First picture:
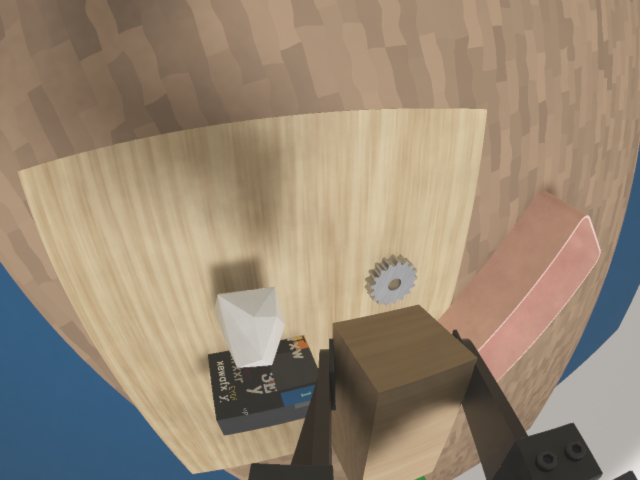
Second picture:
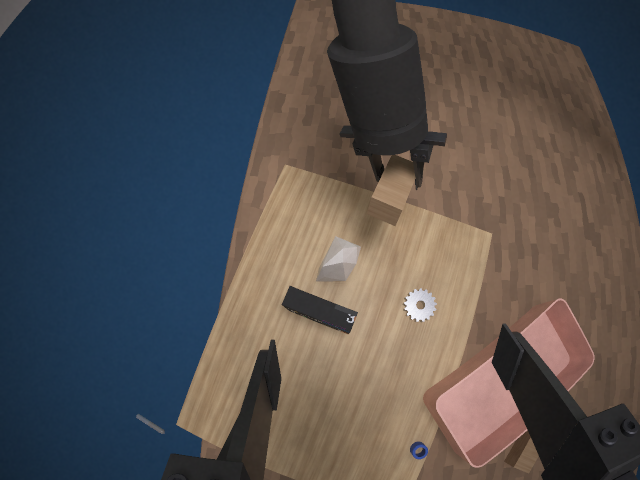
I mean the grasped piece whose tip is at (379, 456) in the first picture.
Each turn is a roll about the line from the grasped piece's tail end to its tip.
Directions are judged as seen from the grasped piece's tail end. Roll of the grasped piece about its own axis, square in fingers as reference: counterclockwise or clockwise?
counterclockwise
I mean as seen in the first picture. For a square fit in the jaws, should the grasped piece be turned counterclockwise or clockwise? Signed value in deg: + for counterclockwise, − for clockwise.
-20
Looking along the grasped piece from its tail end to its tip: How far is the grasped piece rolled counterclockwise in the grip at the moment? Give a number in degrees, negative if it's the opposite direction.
20
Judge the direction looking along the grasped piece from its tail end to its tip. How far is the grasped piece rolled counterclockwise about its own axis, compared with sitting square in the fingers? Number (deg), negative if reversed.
20
